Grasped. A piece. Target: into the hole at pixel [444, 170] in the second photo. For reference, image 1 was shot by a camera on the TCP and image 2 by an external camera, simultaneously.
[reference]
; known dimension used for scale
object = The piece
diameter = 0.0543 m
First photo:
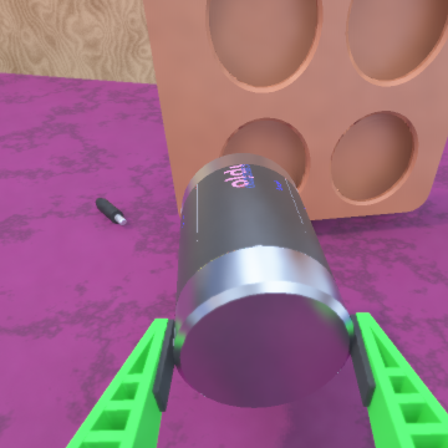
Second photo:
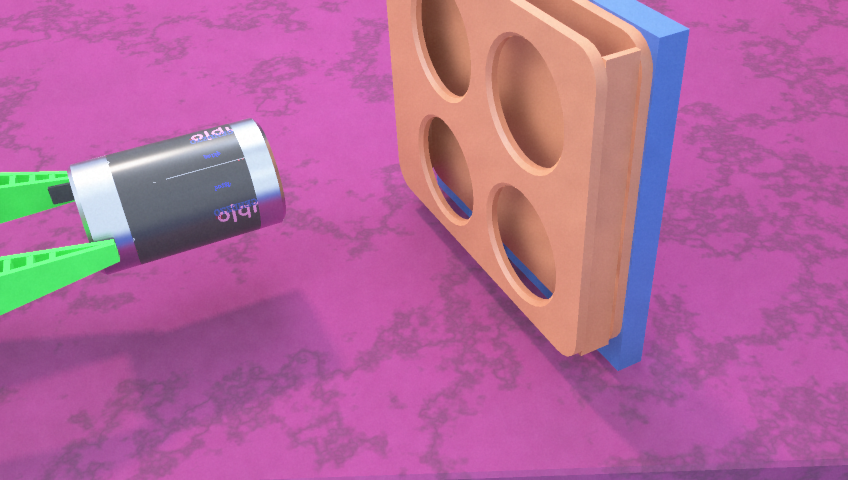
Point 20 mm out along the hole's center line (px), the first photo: (269,182)
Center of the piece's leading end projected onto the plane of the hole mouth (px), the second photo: (421,123)
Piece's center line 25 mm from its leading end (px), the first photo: (246,241)
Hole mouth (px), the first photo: (264,169)
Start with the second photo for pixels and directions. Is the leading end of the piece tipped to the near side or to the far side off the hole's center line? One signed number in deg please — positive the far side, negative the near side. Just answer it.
-2.0
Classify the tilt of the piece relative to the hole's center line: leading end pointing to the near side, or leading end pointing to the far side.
Near side
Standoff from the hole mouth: 86.1 mm
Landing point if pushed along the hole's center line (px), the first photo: (224,146)
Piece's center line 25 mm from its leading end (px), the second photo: (220,183)
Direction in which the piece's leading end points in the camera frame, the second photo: [0.90, -0.30, 0.31]
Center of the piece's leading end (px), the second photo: (269,169)
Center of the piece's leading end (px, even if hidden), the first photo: (241,212)
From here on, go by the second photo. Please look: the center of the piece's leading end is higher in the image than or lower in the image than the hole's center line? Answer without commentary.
Higher
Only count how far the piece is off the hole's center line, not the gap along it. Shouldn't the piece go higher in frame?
No
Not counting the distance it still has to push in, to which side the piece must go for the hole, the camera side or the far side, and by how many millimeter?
To the camera side, 11.6 mm.
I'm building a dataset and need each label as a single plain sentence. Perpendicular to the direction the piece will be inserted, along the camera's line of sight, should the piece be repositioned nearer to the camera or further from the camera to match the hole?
It should be repositioned nearer to the camera.
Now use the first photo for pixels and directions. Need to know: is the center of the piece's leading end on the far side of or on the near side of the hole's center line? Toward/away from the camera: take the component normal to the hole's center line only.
Near side
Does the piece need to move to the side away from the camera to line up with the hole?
Yes
